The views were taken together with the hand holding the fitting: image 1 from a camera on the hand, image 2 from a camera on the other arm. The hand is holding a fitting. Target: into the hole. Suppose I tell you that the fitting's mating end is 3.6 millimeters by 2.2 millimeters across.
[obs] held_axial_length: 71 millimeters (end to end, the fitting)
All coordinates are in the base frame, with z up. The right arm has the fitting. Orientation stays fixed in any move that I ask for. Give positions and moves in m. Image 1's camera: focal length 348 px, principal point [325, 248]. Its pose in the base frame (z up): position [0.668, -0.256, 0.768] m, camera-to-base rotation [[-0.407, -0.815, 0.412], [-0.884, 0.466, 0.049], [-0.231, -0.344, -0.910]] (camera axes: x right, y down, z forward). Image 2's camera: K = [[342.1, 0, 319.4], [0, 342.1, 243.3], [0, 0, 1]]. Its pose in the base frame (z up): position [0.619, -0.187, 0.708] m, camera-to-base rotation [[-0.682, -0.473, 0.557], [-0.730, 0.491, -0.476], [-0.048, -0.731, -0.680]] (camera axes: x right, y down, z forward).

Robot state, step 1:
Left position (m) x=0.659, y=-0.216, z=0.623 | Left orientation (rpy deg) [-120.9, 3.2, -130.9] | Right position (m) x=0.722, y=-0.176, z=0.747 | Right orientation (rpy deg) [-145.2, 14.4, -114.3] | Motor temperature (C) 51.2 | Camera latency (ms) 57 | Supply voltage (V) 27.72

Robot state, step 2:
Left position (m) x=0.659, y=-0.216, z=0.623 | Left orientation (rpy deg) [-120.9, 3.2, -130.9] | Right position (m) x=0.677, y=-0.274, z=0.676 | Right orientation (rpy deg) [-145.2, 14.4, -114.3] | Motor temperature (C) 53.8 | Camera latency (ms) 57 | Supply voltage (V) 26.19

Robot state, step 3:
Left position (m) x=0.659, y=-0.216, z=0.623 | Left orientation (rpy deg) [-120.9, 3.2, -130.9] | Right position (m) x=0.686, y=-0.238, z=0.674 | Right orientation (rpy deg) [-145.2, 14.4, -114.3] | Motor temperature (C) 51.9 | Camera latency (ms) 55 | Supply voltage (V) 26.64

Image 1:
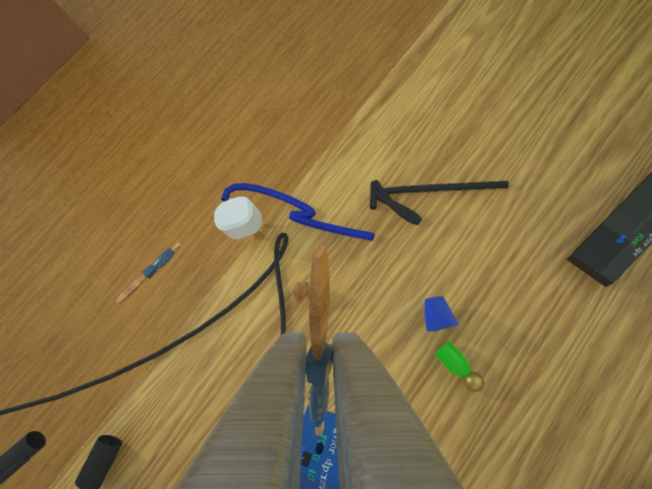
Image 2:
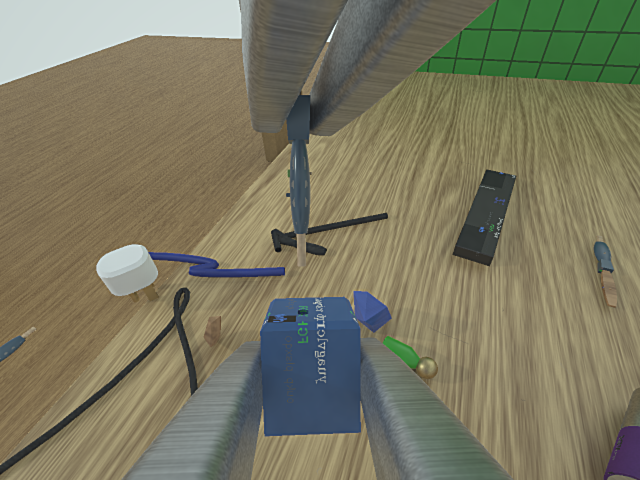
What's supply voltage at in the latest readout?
26.64 V
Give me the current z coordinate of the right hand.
0.674
